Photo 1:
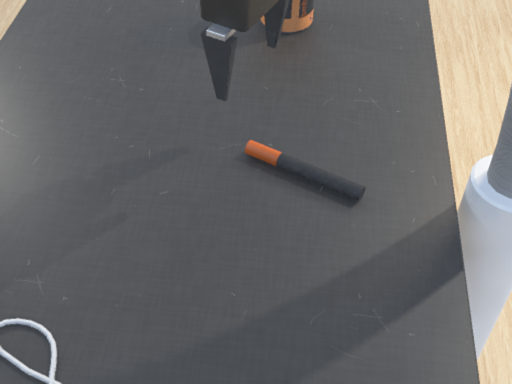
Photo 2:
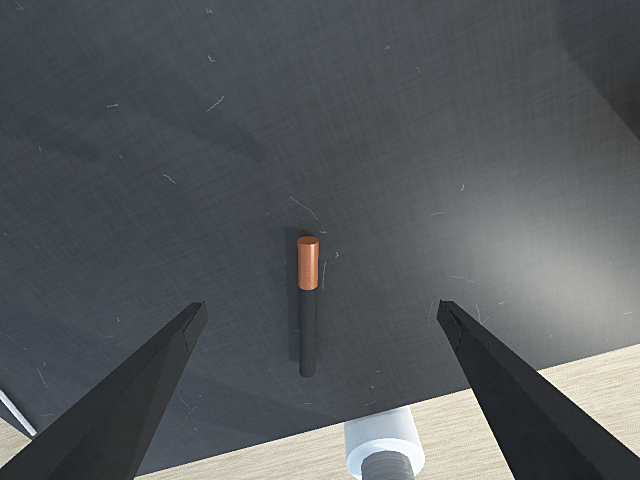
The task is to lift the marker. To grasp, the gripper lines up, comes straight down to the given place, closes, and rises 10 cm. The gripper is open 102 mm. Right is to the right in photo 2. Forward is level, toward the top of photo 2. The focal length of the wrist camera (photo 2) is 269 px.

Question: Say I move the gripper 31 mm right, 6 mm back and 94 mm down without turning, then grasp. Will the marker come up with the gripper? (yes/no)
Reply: no
